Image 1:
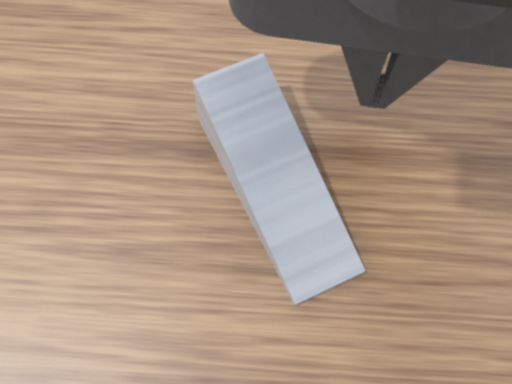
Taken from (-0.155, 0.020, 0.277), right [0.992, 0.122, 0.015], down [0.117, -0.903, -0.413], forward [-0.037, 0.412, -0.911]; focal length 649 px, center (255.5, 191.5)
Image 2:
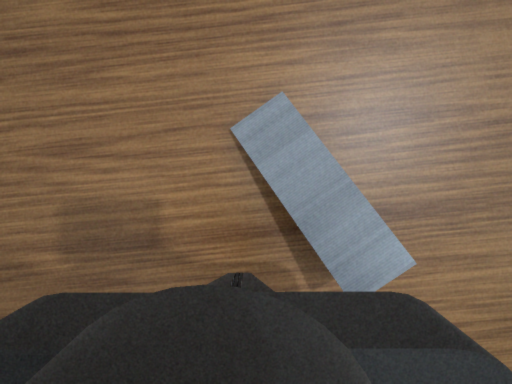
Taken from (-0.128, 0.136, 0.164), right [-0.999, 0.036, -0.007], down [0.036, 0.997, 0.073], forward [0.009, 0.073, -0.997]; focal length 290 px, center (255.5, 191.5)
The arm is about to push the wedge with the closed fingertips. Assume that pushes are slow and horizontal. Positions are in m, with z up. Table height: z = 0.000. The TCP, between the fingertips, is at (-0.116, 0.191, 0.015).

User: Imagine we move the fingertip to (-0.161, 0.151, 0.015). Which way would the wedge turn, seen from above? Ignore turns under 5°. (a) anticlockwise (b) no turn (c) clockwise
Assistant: c

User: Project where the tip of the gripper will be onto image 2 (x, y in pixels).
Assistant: (324, 198)

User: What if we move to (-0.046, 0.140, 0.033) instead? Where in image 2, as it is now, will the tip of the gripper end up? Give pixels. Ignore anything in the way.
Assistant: (79, 186)

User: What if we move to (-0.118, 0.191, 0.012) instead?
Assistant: (243, 275)

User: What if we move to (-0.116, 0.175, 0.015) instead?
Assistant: (238, 246)

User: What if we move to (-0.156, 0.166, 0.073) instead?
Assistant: (350, 261)
